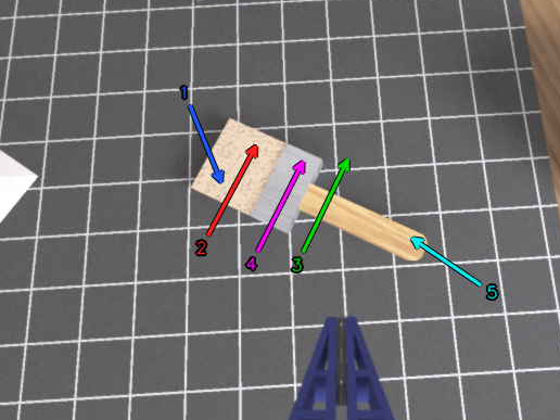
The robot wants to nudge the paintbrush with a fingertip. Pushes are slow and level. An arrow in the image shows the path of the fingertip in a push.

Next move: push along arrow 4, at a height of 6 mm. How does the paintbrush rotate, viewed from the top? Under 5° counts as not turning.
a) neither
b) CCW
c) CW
c
